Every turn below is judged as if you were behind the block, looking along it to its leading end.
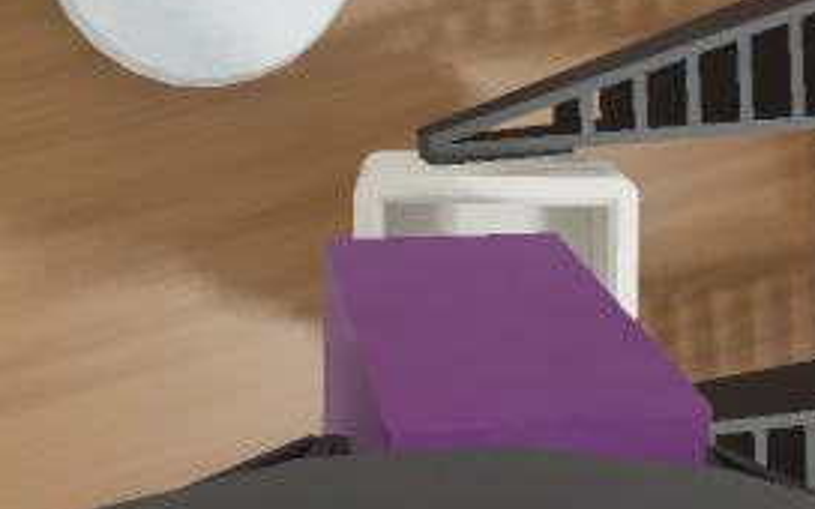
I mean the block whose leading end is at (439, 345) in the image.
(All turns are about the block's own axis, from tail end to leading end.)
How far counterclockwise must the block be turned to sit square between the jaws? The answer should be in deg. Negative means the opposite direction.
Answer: 1
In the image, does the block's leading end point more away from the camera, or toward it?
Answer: Away
